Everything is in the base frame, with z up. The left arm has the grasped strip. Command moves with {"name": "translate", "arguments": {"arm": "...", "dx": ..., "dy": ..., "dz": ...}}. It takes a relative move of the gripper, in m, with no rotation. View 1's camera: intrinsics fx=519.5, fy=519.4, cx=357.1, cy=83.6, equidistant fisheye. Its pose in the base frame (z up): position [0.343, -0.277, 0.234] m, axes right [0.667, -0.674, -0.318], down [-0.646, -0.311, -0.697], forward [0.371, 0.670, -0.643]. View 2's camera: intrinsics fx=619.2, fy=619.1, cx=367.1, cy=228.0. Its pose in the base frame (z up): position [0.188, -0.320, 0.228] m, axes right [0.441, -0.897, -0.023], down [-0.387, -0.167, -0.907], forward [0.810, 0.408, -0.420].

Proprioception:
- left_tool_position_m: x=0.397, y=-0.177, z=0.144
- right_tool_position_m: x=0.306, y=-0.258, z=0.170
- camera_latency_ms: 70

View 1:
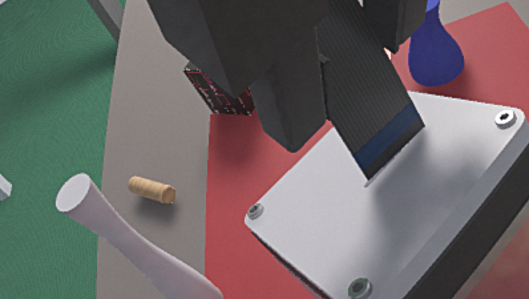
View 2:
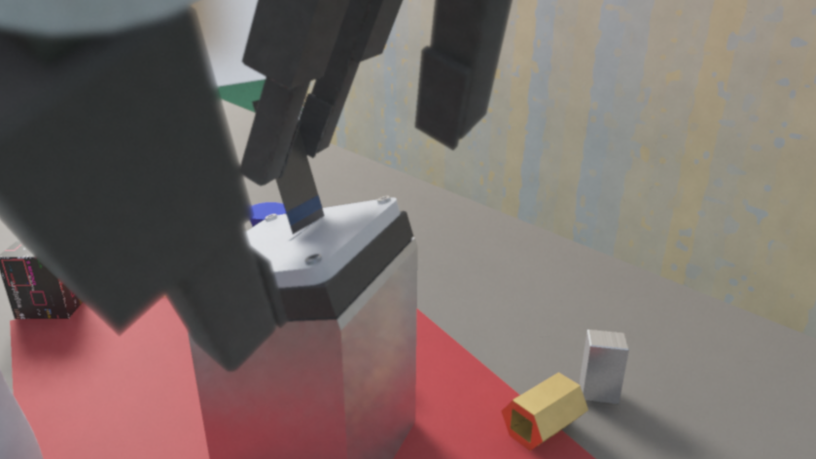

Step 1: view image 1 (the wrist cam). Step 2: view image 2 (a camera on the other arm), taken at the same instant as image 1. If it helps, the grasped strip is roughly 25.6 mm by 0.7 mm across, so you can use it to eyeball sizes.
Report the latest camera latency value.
70 ms
